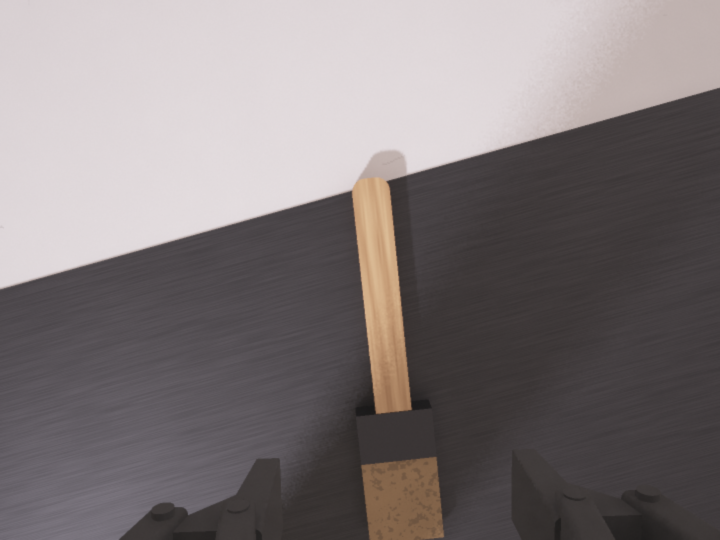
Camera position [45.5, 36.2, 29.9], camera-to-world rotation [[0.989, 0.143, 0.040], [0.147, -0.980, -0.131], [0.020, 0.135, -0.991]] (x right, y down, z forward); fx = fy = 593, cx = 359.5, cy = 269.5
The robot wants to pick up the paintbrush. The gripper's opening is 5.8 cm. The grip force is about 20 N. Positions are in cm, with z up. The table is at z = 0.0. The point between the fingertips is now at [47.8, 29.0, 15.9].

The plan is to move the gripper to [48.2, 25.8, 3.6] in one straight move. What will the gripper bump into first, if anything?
Nothing
